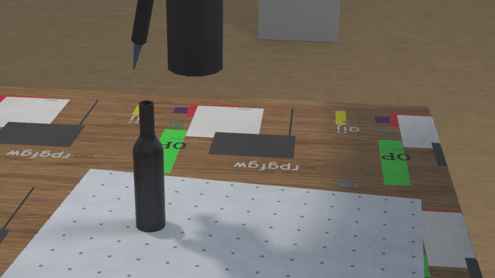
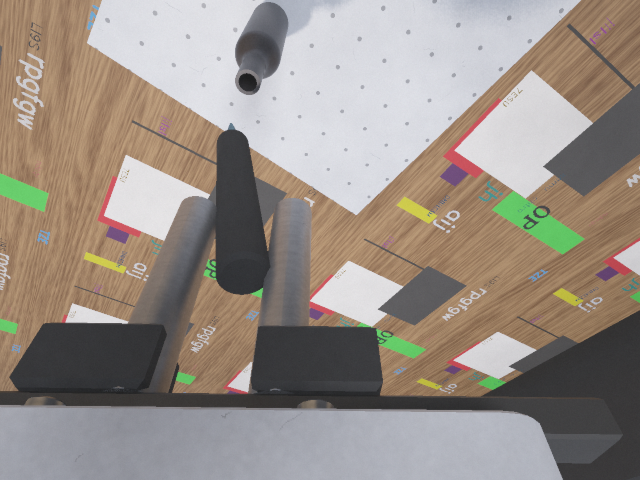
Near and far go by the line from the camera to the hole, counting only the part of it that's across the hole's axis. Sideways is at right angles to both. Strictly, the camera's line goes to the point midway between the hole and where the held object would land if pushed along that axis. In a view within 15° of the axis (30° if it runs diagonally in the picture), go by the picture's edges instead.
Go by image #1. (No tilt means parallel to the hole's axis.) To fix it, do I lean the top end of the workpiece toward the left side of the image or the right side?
Left side
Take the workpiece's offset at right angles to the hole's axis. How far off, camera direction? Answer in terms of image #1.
1 mm too far from the camera.
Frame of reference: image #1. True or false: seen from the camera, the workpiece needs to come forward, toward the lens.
True
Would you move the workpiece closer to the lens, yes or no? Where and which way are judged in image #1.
Yes
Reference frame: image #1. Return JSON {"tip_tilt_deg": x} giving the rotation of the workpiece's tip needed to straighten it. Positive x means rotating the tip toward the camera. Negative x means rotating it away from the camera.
{"tip_tilt_deg": 8.9}
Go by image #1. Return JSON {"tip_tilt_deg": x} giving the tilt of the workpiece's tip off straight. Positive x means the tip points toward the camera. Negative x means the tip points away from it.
{"tip_tilt_deg": -8.9}
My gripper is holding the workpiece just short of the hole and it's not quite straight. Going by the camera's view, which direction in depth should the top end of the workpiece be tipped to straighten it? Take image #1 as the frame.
Away from the camera
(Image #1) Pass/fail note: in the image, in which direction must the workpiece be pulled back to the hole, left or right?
Right
